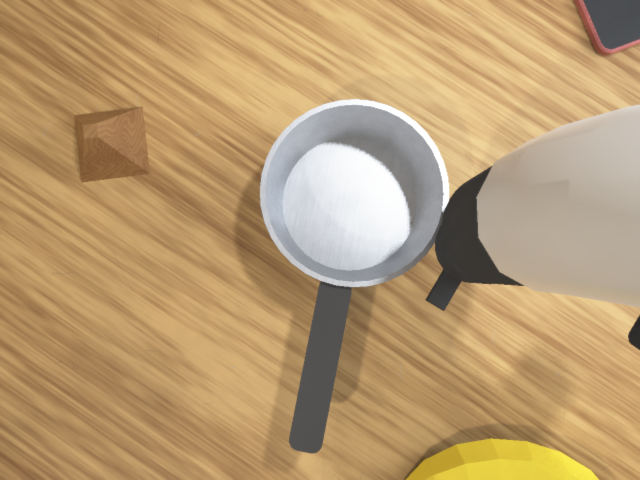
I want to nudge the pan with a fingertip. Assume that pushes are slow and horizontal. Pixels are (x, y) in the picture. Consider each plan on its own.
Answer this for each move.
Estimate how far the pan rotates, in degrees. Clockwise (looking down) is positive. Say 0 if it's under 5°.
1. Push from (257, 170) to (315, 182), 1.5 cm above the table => 11
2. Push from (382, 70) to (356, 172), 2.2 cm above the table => 0
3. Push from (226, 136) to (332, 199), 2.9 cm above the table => 0
